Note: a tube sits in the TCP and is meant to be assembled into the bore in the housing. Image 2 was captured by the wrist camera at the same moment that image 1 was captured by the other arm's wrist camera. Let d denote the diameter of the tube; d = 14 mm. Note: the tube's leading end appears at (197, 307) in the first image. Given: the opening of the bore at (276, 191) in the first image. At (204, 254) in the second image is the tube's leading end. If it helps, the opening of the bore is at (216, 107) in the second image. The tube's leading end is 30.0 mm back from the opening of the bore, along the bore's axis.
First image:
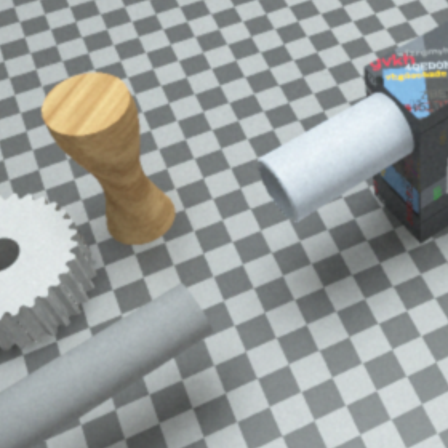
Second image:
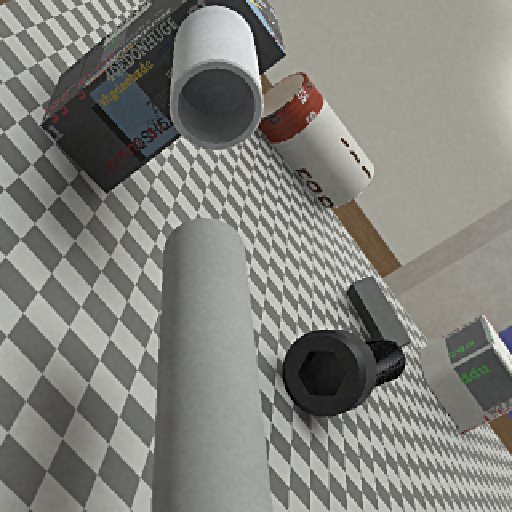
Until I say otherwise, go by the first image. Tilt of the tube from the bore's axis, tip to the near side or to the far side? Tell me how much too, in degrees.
Far side, 1 degree
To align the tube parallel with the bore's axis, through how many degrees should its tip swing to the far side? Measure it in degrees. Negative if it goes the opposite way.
-1
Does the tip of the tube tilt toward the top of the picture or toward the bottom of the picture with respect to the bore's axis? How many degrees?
0 degrees
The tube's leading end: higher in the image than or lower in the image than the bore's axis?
Lower
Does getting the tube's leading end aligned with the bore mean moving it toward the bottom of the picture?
No
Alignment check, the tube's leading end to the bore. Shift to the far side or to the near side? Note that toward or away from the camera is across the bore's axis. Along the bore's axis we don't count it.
Near side
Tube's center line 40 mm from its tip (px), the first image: (33, 409)
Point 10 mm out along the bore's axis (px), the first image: (240, 212)
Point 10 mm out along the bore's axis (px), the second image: (217, 128)
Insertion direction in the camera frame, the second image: [-0.01, -0.60, 0.80]
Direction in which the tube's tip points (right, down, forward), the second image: [-0.02, -0.60, 0.80]
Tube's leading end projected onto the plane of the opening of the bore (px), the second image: (204, 176)
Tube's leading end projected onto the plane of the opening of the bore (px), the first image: (303, 241)
